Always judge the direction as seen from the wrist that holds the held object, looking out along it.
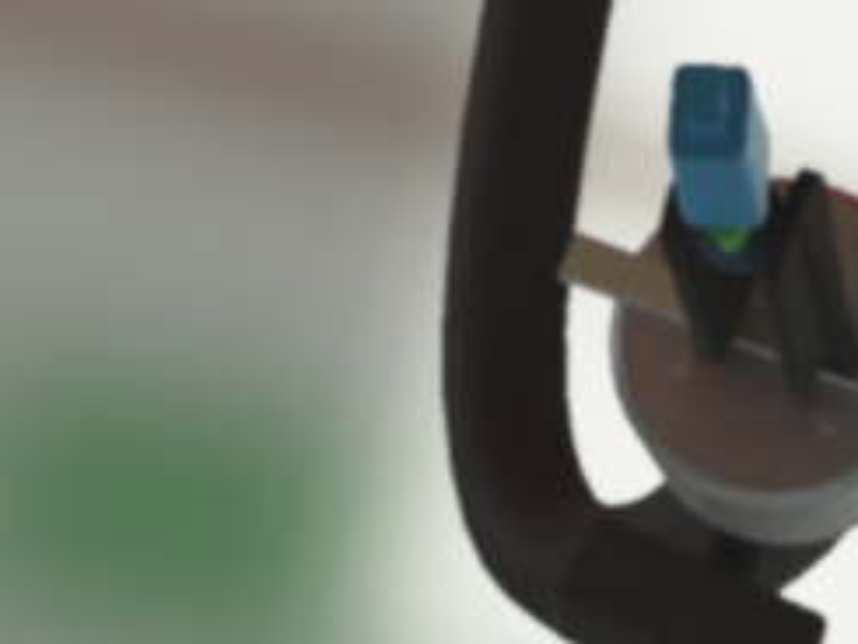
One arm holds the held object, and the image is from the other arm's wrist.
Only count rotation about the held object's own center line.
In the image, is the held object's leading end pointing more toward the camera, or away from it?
Toward

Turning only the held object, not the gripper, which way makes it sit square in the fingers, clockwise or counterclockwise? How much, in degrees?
Counterclockwise, 18°

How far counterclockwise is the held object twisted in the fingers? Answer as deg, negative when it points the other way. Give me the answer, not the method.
-18
